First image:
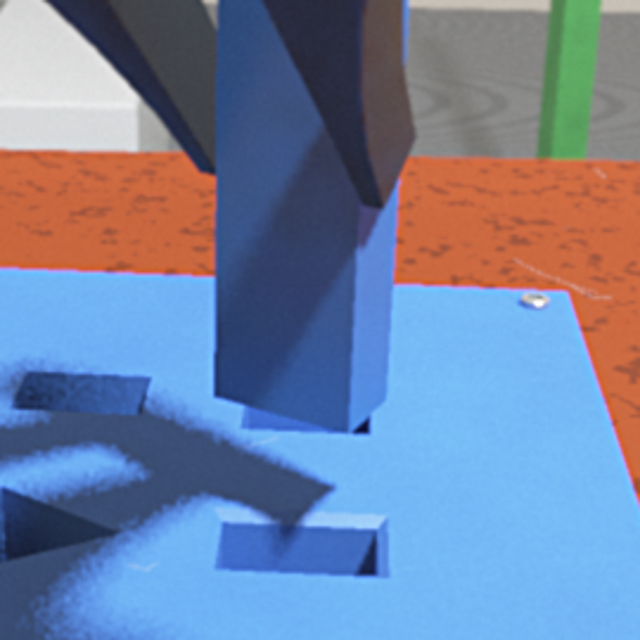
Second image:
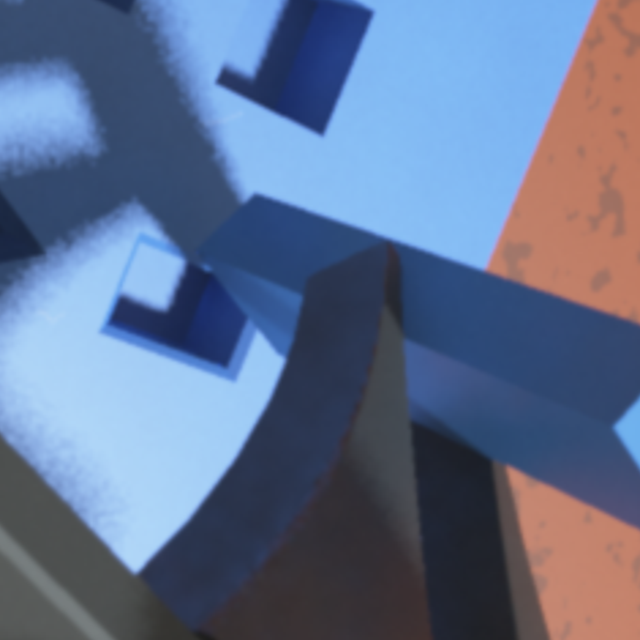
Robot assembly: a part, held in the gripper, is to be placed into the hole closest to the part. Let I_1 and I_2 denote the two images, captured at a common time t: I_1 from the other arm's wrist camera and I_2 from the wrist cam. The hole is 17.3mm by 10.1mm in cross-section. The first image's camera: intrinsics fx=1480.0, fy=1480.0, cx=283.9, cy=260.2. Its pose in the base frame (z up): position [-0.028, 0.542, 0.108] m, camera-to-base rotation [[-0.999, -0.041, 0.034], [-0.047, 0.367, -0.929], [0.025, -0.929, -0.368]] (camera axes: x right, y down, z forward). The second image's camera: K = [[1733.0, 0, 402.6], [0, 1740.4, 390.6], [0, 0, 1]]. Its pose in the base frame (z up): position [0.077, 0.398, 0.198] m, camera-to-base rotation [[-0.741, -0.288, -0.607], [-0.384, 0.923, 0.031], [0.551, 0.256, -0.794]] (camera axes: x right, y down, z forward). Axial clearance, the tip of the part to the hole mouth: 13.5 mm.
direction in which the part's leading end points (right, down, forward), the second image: [-0.55, -0.26, 0.79]
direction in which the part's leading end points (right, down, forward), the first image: [-0.03, 0.93, 0.37]
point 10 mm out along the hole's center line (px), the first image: [300, 459]
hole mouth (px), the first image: [298, 541]

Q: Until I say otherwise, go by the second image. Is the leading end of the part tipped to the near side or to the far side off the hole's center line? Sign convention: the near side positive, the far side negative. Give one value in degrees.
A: 0

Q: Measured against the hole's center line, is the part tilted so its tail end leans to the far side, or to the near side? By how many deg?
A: 0 degrees
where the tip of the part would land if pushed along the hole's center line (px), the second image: [209, 251]
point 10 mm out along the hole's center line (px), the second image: [229, 329]
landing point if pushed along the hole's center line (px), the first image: [296, 506]

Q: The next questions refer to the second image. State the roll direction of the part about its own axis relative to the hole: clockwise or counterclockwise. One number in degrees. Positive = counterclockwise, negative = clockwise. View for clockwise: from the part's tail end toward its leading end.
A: -26

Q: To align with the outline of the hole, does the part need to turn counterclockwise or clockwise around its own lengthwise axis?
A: counterclockwise
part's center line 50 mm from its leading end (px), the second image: [546, 390]

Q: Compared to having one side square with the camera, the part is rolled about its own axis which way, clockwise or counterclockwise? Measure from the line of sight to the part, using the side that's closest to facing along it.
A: clockwise
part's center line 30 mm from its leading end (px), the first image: [308, 134]
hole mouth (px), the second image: [189, 309]
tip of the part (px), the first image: [300, 398]
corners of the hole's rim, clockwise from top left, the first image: [222, 513], [377, 520], [378, 571], [213, 563]
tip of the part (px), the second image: [266, 274]
